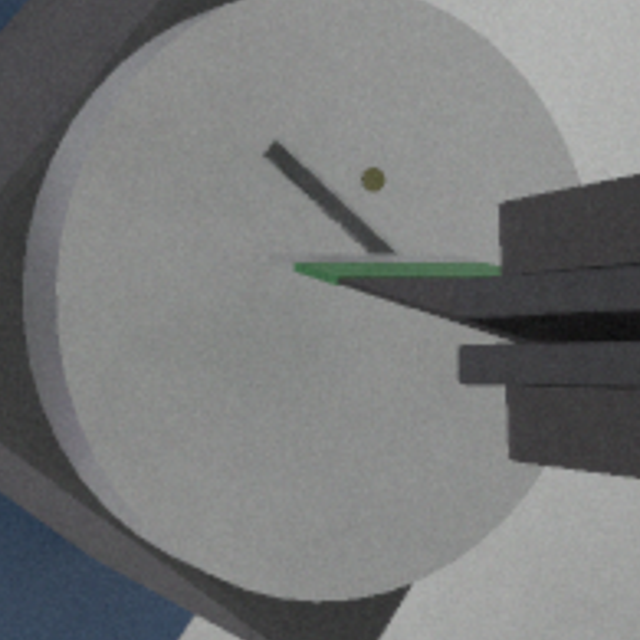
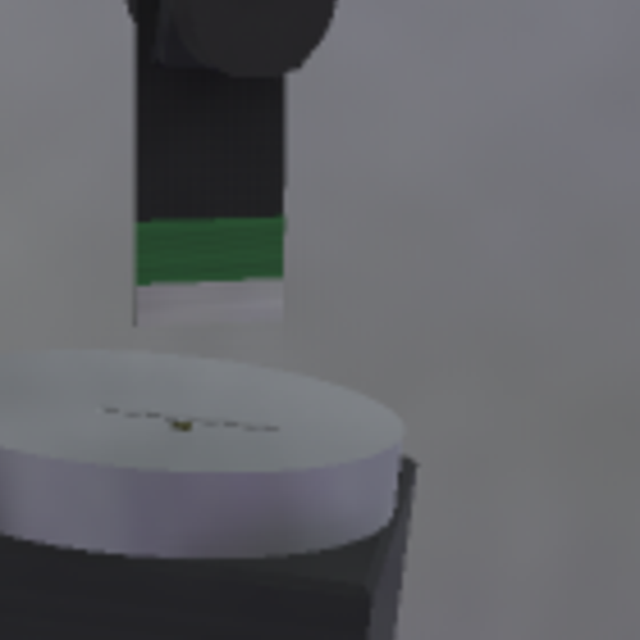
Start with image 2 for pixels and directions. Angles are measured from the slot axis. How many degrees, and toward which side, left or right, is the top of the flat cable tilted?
5.0 degrees, left

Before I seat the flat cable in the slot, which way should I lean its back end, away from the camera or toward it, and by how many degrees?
Toward the camera, by 6.6 degrees.

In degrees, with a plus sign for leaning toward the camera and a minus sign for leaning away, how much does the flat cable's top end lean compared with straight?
-6.6°

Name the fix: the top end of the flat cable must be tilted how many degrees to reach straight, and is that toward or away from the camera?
6.6 degrees toward the camera

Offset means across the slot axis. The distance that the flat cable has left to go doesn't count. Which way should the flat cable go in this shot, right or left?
It should go left.

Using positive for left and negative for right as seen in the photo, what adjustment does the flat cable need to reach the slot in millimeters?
+1 mm

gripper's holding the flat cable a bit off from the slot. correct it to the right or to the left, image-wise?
to the left

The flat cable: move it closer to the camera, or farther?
Closer

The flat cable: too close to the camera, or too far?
Too far

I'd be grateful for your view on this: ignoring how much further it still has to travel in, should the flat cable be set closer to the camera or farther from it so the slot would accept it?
closer
